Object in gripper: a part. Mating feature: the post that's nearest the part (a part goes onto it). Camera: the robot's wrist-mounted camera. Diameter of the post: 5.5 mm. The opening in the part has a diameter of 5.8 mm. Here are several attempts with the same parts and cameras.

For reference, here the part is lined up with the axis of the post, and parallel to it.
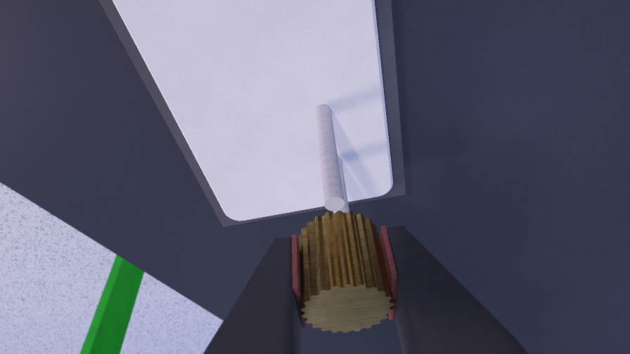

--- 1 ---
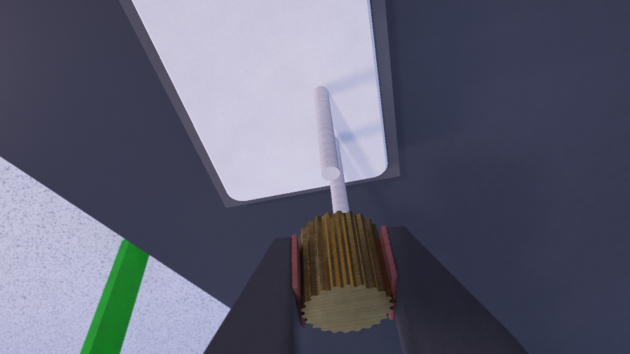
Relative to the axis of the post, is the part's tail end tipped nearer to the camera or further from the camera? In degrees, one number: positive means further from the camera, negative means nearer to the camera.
0
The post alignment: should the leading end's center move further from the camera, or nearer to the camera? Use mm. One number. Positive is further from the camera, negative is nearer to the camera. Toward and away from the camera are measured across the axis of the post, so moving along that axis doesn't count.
-0.1
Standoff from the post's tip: 23.7 mm

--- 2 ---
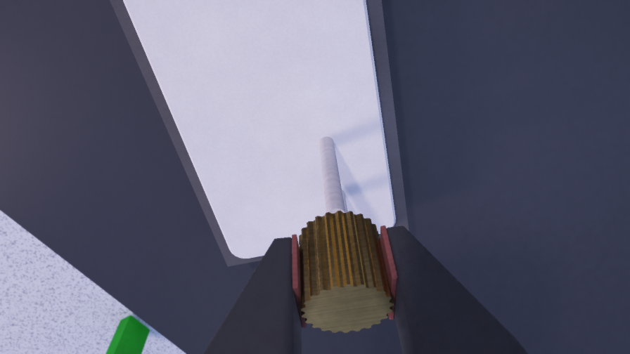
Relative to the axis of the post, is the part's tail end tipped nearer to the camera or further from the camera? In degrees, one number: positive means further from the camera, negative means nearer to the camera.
+11
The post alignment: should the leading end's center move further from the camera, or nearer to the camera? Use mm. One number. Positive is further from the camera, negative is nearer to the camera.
+3.0
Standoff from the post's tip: 12.7 mm

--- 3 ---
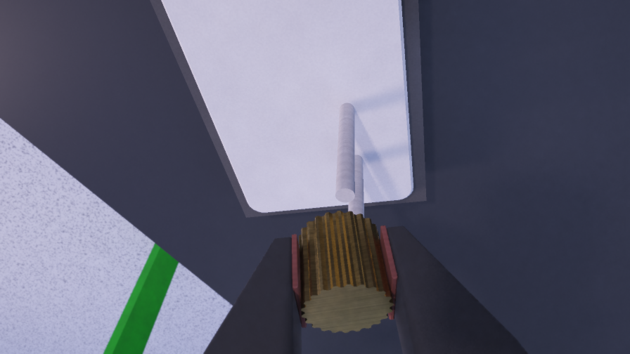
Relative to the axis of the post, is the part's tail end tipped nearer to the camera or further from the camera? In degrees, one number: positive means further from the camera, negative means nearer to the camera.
+2
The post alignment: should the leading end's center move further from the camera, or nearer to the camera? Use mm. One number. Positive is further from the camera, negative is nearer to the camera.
+0.8
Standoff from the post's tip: 16.1 mm
